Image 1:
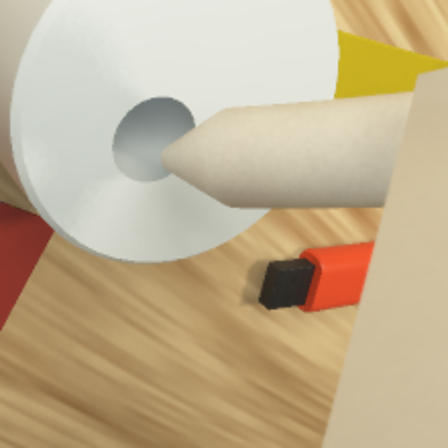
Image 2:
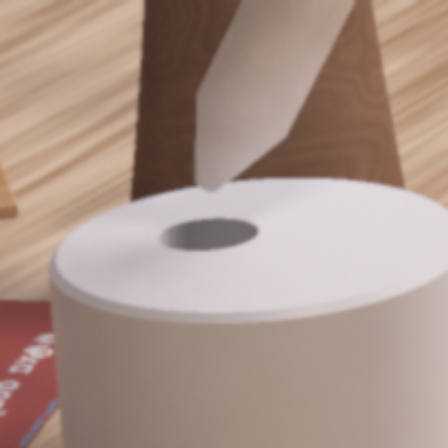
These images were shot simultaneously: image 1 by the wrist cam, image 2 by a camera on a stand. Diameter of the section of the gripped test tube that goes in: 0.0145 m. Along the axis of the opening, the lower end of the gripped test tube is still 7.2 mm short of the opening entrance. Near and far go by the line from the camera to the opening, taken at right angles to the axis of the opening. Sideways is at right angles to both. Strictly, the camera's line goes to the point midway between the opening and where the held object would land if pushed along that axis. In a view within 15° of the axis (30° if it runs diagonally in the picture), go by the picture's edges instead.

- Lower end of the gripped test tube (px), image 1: (169, 158)
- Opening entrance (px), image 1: (155, 140)
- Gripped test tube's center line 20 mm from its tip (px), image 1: (273, 156)
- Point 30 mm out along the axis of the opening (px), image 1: (265, 233)
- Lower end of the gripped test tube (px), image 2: (206, 184)
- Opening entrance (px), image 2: (208, 234)
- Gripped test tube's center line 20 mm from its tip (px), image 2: (262, 73)
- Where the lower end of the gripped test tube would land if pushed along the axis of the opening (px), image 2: (209, 230)
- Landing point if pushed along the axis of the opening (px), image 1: (146, 138)
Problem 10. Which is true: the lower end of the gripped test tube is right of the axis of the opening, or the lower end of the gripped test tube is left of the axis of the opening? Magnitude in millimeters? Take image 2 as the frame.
0.1 mm right
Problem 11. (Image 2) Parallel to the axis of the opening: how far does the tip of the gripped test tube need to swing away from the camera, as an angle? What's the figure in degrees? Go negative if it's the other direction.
-13
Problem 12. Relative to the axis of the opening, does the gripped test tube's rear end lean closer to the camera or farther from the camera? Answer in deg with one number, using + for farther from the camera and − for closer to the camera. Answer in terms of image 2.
-13
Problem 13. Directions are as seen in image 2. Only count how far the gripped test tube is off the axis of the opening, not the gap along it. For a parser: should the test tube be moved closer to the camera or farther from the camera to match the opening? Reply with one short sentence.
It should be moved closer to the camera.
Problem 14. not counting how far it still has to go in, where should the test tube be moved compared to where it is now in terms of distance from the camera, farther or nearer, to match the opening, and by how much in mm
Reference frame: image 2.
nearer, 1.6 mm
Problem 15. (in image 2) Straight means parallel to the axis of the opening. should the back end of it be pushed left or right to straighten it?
left
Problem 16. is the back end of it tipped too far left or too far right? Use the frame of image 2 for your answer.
right
